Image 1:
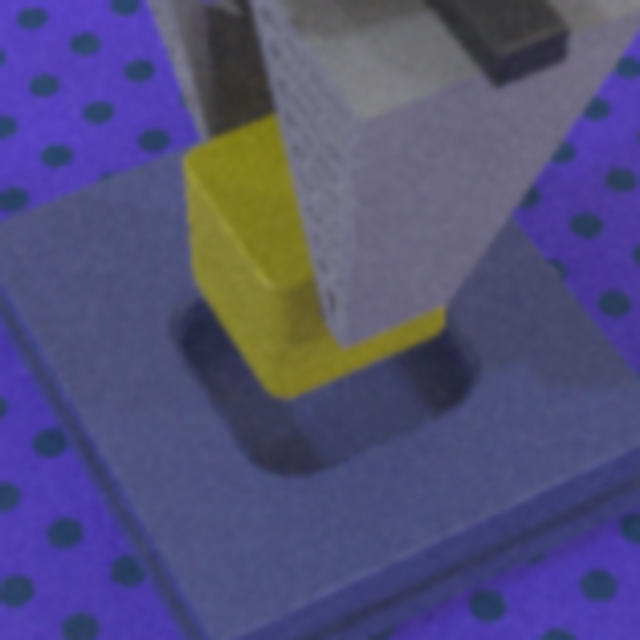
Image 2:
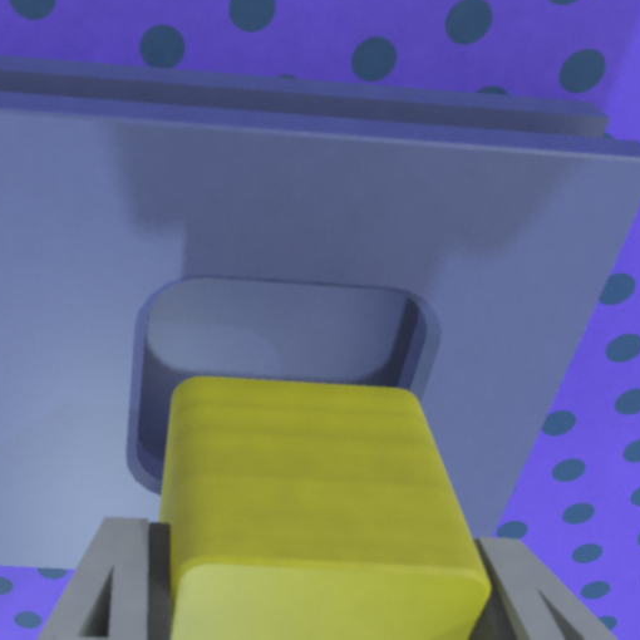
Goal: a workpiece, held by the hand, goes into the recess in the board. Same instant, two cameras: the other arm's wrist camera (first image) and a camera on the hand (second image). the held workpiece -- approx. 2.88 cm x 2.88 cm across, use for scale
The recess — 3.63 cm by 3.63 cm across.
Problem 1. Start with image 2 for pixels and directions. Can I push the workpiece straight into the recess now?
Yes. It's lined up and straight, so slide it straight in.
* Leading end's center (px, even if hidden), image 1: (317, 298)
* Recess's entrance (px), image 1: (323, 347)
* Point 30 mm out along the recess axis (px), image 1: (321, 219)
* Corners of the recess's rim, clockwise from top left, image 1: (161, 310), (370, 221), (490, 385), (273, 485)
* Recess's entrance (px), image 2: (275, 403)
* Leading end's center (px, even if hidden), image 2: (280, 470)
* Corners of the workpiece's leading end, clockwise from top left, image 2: (178, 375), (419, 390), (367, 550), (160, 539)
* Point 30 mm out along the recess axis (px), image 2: (306, 592)
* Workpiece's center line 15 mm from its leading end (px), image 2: (296, 571)
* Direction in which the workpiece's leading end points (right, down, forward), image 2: [0.00, -0.55, 0.83]
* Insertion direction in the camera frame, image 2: [0.00, -0.55, 0.83]
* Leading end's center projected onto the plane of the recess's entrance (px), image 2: (270, 406)
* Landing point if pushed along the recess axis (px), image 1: (318, 346)
